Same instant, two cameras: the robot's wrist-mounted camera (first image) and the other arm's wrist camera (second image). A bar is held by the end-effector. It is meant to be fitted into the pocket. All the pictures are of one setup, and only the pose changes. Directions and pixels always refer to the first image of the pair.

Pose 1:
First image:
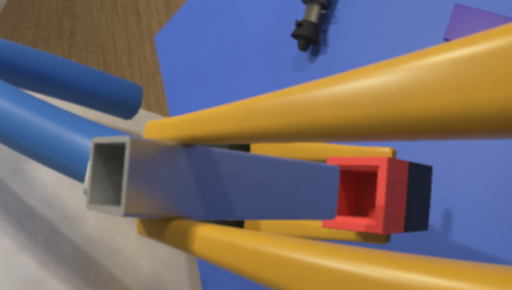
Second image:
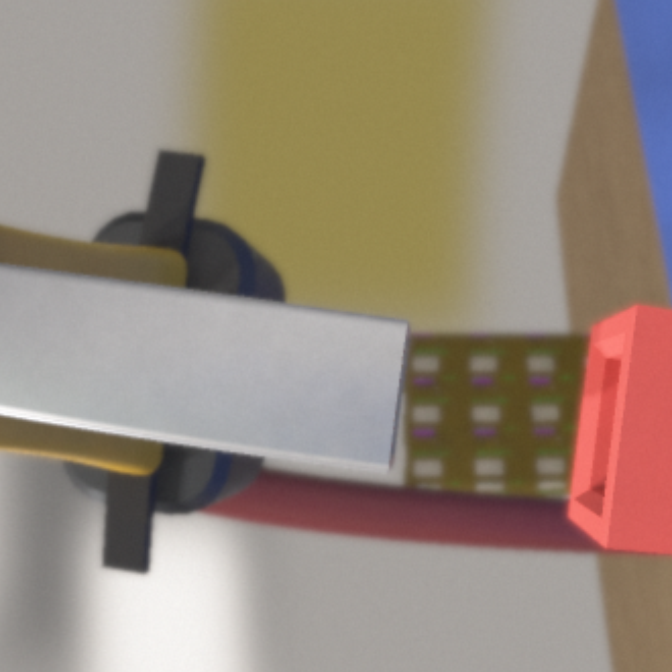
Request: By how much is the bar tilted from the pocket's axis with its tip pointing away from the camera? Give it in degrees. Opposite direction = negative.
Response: 0

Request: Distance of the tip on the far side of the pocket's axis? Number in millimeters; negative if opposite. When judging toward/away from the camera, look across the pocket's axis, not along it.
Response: 0.0

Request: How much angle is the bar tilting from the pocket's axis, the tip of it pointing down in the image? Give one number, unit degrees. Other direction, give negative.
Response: 0

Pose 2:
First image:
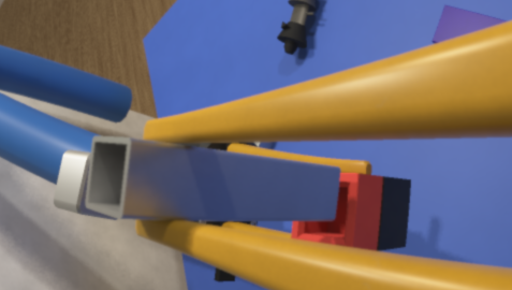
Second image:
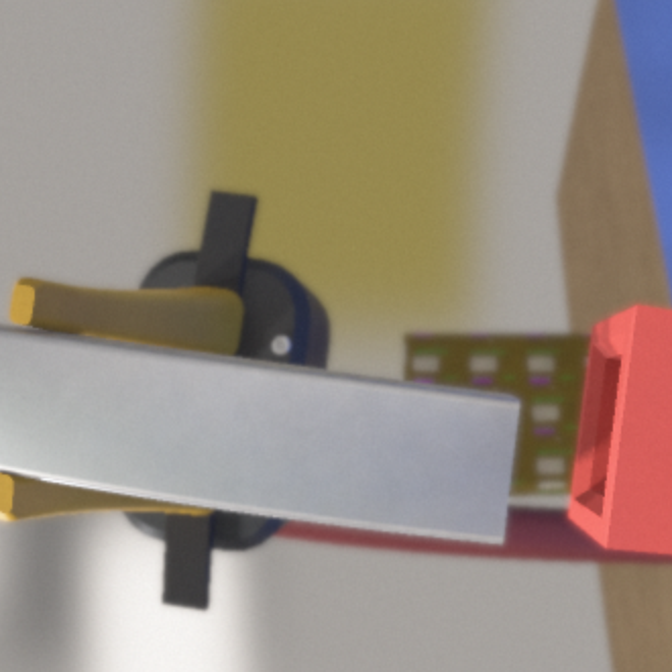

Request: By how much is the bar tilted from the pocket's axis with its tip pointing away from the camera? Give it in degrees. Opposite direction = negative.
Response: 0

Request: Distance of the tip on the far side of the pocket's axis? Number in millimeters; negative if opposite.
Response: -4.5

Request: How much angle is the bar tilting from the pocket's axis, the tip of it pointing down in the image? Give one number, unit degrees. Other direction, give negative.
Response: 0

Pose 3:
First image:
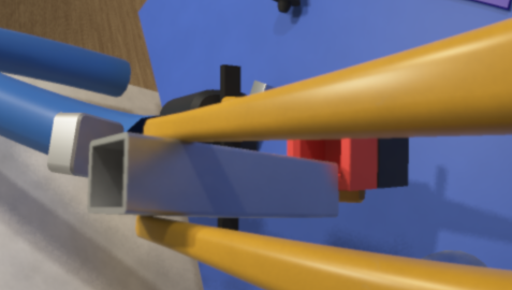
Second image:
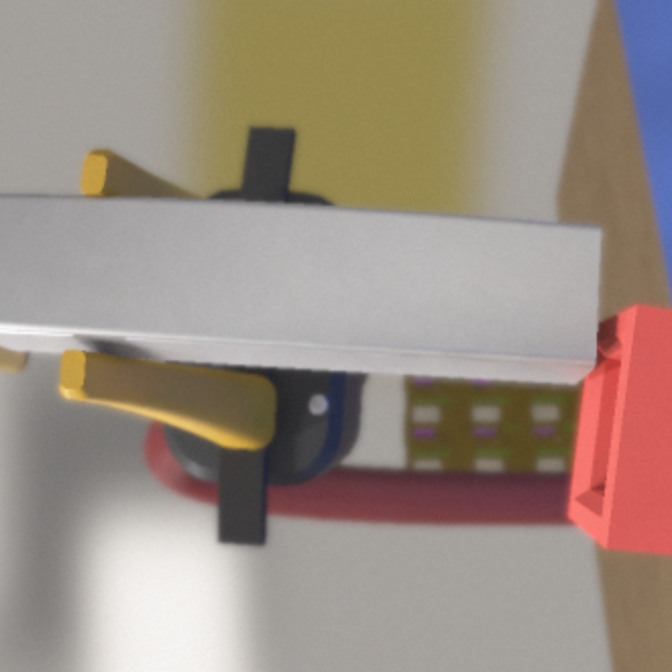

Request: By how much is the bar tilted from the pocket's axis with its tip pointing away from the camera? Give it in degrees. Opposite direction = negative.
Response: +1

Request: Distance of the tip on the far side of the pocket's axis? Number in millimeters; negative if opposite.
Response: -2.1

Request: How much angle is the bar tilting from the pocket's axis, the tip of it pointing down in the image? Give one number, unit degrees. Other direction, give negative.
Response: +4
